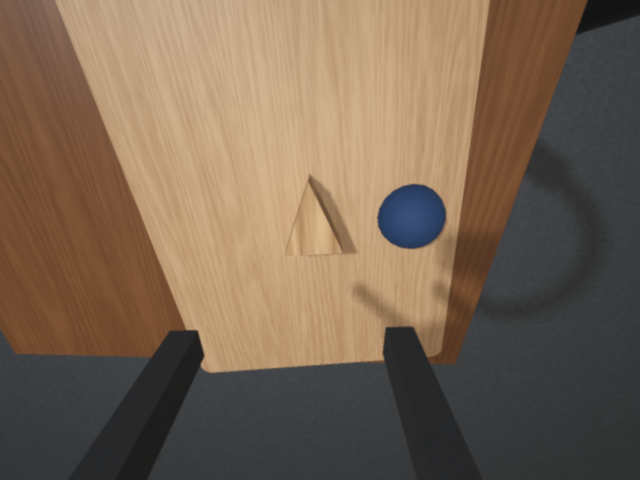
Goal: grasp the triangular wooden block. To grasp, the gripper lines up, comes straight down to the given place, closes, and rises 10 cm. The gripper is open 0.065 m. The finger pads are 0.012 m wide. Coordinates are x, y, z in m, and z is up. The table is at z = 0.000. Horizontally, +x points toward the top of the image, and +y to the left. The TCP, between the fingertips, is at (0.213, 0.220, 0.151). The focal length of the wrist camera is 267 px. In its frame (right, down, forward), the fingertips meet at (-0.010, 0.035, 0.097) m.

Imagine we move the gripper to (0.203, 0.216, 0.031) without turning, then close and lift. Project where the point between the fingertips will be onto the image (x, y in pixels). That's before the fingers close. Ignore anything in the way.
(311, 232)

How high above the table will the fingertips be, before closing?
0.031 m

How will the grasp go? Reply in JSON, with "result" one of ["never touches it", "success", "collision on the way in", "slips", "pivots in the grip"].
{"result": "slips"}

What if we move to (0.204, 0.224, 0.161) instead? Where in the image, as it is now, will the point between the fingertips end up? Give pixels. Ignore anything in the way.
(279, 380)

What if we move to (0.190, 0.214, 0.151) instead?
(310, 380)
